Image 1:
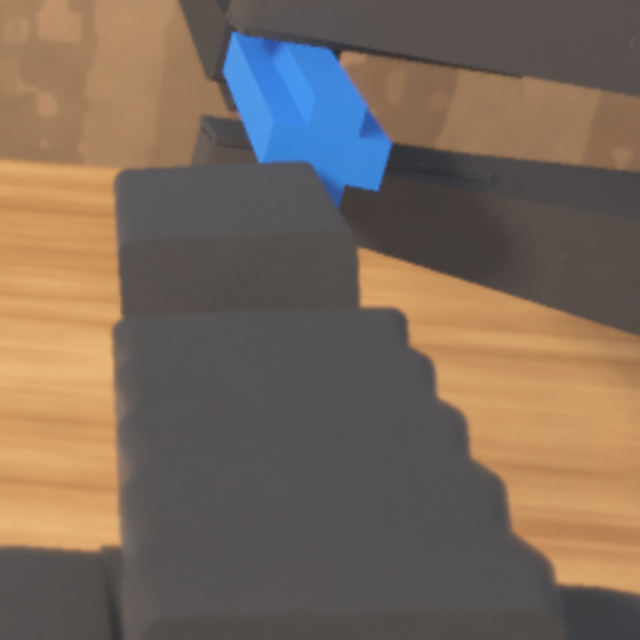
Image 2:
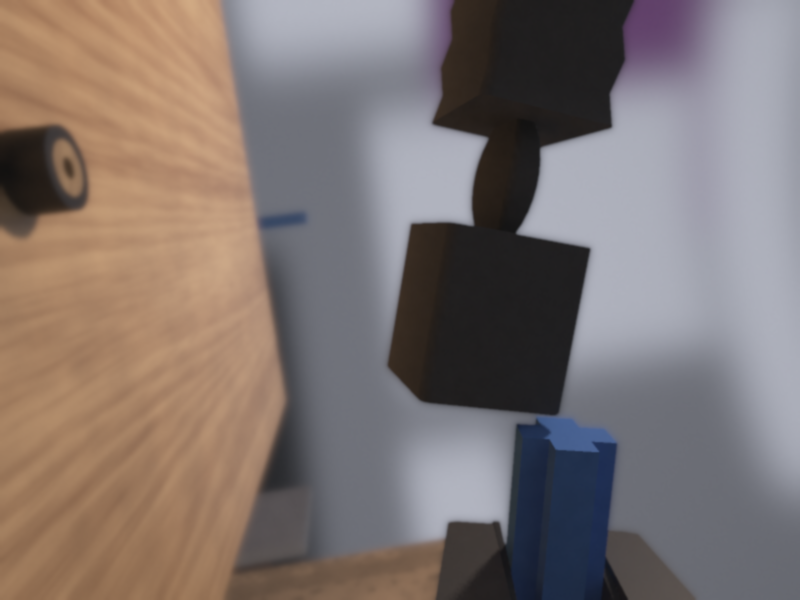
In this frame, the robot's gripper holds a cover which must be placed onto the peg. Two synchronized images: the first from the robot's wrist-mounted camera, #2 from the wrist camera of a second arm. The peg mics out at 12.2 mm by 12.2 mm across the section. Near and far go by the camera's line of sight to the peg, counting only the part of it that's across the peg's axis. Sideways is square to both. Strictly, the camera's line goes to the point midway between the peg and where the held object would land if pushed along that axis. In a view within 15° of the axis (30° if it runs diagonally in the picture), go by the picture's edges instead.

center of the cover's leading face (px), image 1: [218, 260]
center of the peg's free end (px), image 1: [326, 155]
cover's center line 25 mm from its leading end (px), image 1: [244, 357]
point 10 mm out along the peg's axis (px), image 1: [346, 195]
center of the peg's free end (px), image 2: [565, 432]
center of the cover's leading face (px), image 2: [466, 389]
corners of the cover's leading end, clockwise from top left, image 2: [384, 366], [501, 379], [563, 417], [419, 403]
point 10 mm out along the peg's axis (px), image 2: [572, 359]
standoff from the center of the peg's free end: 2.5 mm
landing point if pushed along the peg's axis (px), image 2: [465, 406]
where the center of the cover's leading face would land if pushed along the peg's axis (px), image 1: [215, 249]
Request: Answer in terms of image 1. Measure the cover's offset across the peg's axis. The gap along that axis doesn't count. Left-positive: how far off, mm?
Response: 14.1 mm
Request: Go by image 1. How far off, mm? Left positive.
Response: 14.1 mm
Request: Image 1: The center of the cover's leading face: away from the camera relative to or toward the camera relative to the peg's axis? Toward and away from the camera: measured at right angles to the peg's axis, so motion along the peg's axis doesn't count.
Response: away
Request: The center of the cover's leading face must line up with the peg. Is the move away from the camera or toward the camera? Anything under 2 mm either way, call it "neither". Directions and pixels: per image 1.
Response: toward
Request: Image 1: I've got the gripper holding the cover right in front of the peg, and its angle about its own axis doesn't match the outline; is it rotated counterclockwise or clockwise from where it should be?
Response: It's rotated 15° counterclockwise from where it should be.
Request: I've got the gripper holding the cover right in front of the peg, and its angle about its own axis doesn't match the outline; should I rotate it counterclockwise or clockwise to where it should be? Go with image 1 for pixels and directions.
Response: Rotate it 15° clockwise.
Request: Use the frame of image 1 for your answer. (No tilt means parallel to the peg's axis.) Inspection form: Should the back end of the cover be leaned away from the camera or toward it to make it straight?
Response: The back end should be leaned 7° away from the camera.
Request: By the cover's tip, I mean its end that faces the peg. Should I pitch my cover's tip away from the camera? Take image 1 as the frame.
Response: No.
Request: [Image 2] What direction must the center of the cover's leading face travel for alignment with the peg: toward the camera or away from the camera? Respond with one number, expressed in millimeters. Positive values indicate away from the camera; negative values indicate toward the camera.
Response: -6.1
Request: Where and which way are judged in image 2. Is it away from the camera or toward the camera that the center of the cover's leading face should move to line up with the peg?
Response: toward
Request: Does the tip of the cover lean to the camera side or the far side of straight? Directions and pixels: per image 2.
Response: It leans to the camera side, by 5°.
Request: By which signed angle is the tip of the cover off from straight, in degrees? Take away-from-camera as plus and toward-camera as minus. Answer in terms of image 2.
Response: -5°
